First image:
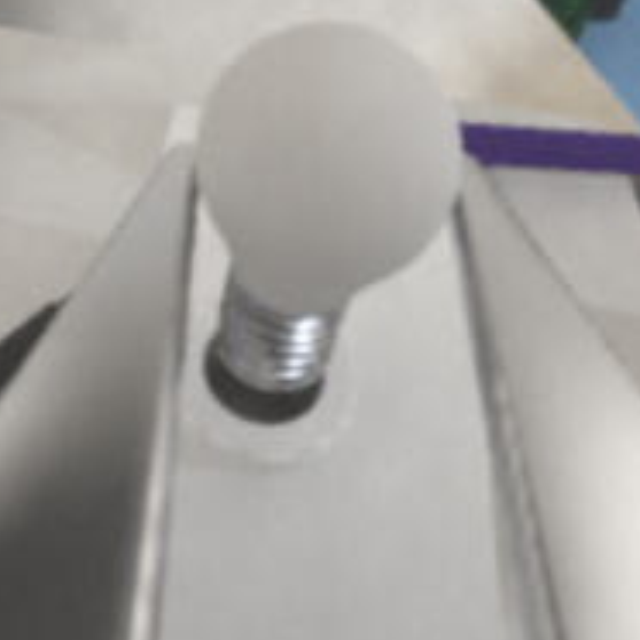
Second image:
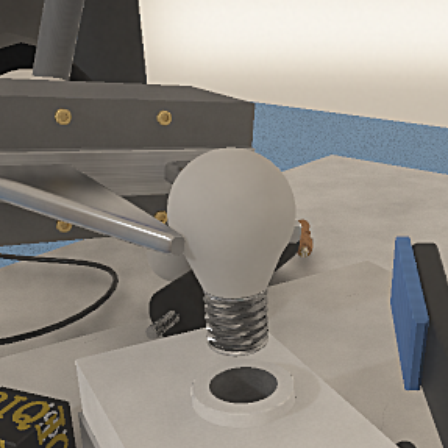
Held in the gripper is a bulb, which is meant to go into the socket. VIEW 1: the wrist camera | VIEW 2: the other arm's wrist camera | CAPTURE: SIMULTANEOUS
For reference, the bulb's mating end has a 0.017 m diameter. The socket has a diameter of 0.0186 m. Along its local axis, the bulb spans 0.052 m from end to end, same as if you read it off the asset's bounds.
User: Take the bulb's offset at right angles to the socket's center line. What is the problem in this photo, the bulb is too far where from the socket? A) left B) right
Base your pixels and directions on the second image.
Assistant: A
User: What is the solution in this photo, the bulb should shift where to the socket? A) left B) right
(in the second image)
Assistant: B
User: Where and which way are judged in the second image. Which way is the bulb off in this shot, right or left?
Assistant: It's off to the left.
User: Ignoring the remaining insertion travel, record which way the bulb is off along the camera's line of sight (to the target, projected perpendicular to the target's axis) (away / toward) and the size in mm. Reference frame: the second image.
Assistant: Away, 3.3 mm
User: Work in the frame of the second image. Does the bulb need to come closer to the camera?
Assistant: Yes.
